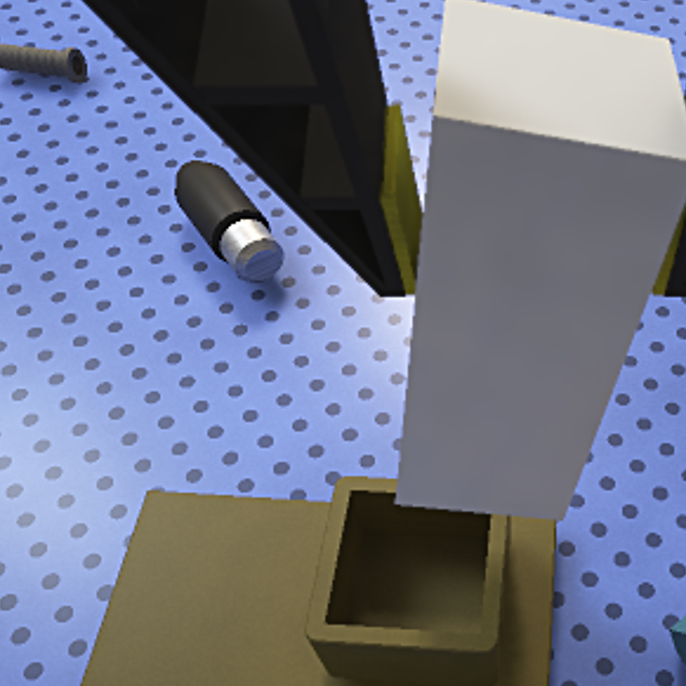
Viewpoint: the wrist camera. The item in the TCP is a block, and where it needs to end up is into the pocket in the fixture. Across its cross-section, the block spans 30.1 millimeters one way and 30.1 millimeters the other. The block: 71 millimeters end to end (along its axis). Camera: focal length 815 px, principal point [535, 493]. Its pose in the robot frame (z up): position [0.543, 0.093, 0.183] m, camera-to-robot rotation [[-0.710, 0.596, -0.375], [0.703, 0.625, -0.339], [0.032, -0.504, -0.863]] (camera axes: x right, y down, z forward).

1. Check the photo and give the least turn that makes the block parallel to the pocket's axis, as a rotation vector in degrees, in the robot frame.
[2, 11, 0]
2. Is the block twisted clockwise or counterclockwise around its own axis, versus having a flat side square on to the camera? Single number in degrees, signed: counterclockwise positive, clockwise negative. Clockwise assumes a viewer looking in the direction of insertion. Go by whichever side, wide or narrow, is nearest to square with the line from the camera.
8
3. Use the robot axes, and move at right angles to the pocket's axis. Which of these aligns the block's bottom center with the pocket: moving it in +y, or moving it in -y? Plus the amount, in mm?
2.0 mm -y
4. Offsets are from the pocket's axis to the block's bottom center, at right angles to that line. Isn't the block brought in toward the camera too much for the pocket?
No
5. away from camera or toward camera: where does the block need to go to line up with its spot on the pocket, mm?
toward camera, 9.1 mm
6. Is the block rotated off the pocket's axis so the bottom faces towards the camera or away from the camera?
Towards
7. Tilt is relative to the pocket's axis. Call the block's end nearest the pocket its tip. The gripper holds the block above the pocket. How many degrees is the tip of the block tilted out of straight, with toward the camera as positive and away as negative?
+5°
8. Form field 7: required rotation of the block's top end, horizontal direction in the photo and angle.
Left, 10°
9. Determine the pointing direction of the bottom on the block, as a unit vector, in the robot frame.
[0.20, -0.03, -0.98]
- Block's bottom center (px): [482, 448]
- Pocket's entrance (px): [412, 558]
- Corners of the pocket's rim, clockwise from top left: [350, 489], [492, 498], [480, 633], [324, 623]
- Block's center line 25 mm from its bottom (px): [503, 351]
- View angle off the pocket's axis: 26 degrees
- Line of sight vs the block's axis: 41 degrees
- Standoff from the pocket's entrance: 24.1 mm
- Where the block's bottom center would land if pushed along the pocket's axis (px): [484, 510]
